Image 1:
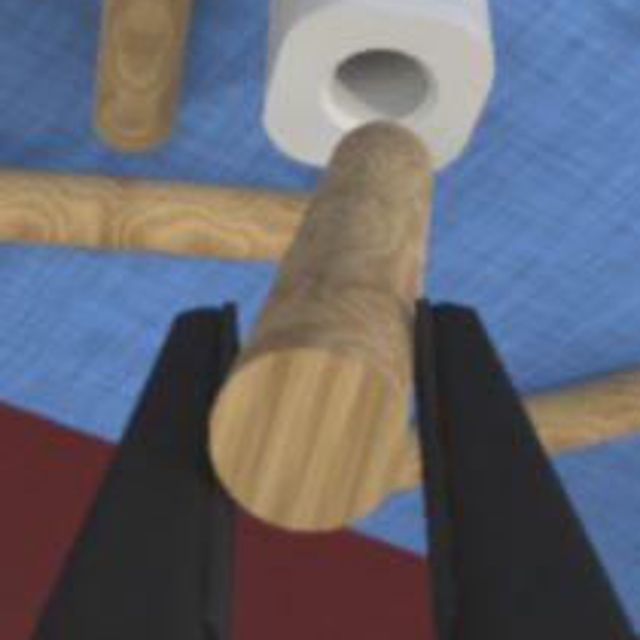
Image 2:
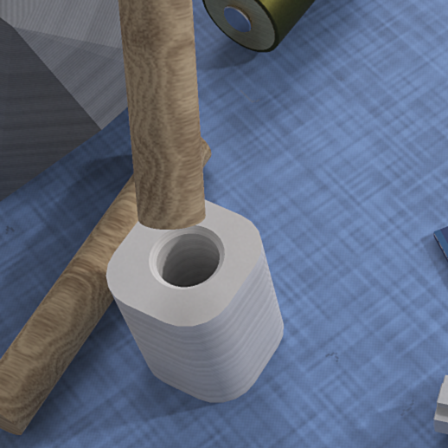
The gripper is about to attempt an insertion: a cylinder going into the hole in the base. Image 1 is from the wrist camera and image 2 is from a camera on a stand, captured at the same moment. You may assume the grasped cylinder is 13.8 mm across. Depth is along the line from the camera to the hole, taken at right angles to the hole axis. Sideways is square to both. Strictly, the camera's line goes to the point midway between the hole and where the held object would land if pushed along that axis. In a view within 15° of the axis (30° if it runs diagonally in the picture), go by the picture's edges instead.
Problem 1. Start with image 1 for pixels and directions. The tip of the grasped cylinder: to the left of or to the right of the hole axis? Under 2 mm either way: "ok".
ok

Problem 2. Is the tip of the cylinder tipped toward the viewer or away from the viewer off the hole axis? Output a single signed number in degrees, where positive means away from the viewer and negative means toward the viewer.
34

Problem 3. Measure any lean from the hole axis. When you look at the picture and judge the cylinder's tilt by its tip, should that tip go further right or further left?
The tip should go further left.

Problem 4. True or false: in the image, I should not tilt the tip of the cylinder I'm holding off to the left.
False

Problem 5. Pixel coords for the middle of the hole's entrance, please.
(379, 93)

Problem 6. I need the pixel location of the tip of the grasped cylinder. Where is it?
(381, 172)

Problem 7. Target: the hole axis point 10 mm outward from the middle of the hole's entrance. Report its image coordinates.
(380, 144)

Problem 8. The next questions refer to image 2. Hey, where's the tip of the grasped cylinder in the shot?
(172, 217)

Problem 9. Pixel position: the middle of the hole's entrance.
(186, 256)

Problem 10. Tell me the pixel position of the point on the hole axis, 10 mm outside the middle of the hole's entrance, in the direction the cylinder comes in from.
(177, 231)

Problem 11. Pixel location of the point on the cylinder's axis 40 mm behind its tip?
(157, 23)

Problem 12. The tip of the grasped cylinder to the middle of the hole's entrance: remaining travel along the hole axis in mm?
15.2 mm

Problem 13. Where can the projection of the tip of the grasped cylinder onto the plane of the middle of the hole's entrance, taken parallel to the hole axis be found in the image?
(186, 256)

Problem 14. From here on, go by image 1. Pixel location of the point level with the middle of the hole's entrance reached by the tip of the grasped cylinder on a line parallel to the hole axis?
(379, 93)
